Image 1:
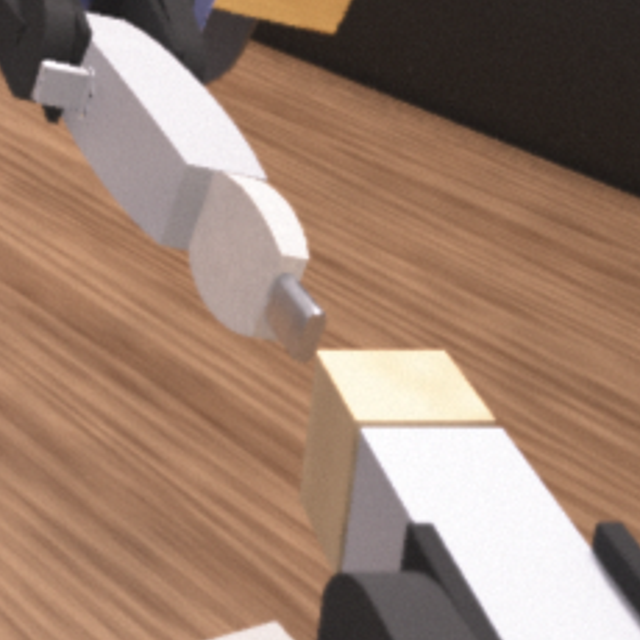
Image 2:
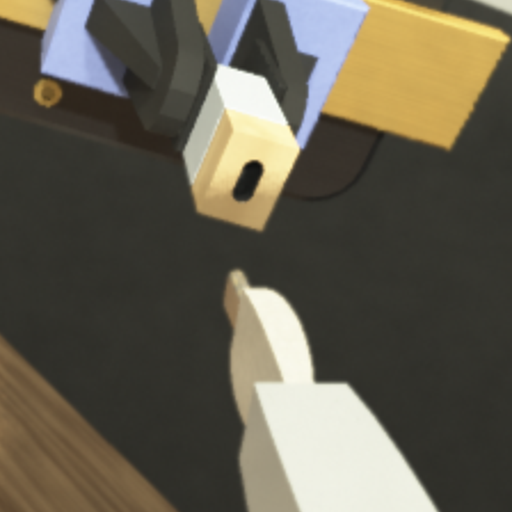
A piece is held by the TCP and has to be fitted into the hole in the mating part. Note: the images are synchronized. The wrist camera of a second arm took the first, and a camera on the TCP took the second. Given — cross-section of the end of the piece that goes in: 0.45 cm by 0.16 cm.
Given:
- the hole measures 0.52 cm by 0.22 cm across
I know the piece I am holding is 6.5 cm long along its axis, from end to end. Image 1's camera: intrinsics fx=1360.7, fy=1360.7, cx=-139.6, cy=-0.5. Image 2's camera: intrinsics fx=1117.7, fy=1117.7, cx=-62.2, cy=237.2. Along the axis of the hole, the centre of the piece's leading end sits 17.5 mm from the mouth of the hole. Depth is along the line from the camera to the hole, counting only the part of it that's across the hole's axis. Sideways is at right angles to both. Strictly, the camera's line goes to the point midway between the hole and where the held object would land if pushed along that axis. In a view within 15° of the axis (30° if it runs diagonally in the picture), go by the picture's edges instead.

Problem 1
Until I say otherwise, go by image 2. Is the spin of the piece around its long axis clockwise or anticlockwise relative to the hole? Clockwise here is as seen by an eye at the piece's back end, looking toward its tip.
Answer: Anticlockwise
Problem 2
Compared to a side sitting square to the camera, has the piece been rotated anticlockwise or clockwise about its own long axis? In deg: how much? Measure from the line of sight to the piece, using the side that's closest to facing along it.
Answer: 28° clockwise
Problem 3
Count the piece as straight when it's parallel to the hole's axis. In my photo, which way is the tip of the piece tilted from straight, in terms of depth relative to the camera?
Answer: Toward the camera
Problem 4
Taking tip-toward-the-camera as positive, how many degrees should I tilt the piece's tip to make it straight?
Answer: -4 degrees
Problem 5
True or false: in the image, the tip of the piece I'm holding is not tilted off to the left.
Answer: False
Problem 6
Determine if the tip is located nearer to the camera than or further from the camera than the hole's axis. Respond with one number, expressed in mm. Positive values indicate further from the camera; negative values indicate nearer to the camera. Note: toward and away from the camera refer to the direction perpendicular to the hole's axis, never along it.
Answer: 2.4
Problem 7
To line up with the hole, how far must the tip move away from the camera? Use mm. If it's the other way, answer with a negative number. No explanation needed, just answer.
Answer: -2.4
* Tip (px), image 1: (310, 338)
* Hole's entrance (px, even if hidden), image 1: (370, 426)
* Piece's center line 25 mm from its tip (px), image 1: (197, 191)
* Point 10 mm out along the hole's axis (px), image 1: (317, 337)
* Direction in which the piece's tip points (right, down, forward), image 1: [0.10, 0.30, -0.95]
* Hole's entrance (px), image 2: (248, 181)
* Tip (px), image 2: (233, 289)
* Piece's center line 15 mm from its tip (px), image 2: (273, 380)
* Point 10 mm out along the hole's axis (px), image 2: (262, 221)
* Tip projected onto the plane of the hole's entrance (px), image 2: (212, 212)
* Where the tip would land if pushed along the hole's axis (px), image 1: (399, 492)
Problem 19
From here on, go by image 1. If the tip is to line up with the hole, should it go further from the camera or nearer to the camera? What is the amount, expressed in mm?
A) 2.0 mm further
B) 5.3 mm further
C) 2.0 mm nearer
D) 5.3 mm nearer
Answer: D
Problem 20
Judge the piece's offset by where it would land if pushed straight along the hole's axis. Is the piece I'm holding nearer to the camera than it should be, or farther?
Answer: It's farther than it should be.
